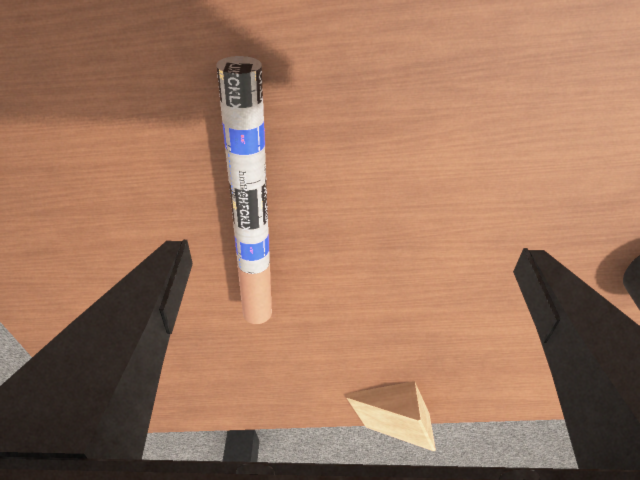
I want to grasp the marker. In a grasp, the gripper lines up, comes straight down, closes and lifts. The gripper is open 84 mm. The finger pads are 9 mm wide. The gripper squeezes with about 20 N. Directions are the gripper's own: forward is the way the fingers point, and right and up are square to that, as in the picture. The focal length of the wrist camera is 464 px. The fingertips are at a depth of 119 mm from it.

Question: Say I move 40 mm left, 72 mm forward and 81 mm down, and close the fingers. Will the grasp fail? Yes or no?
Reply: Yes

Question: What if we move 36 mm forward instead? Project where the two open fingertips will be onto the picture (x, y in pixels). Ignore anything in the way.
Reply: [215, 172] and [483, 179]

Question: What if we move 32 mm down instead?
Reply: [207, 328] and [484, 335]
